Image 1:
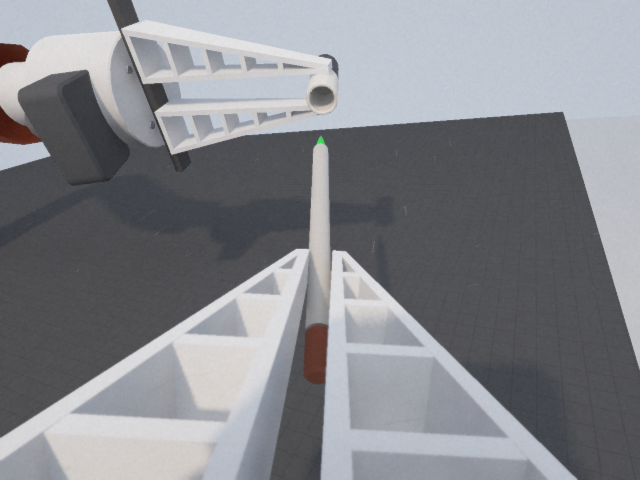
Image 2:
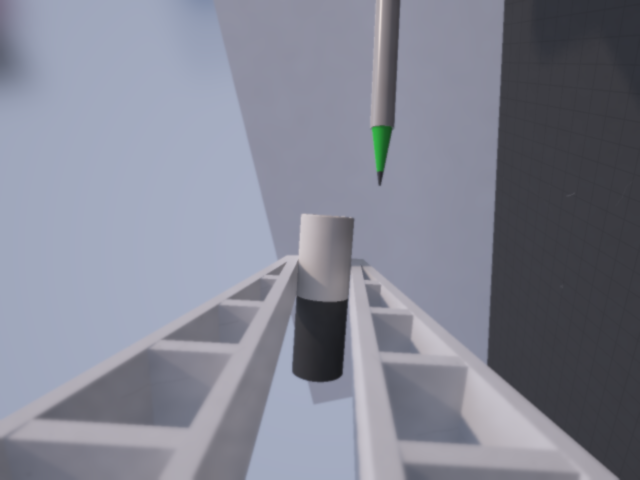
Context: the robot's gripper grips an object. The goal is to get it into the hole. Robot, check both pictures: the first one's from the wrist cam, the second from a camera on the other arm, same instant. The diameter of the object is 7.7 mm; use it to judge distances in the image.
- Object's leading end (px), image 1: [320, 135]
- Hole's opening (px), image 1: [322, 99]
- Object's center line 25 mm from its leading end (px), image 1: [320, 156]
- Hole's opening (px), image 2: [328, 215]
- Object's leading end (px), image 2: [379, 186]
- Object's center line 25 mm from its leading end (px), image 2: [383, 106]
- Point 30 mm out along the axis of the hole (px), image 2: [334, 122]
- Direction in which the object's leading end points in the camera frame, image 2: [-0.04, 1.00, 0.05]
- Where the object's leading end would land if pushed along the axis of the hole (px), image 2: [376, 219]
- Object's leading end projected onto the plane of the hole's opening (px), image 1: [321, 127]

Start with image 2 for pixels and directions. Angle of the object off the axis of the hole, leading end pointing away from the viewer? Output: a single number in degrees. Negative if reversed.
-2

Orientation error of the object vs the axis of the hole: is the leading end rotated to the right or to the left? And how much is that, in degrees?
Right, 2°

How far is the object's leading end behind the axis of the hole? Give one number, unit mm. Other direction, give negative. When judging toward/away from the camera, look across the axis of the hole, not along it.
-1.3

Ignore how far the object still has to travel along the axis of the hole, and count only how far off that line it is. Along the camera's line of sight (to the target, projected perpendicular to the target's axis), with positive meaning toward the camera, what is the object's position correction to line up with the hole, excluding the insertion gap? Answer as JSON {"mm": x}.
{"mm": -1.3}

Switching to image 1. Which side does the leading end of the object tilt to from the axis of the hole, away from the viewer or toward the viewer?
Away

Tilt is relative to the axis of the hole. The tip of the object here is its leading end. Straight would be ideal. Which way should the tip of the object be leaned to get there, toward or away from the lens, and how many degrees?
Toward the lens, 2°
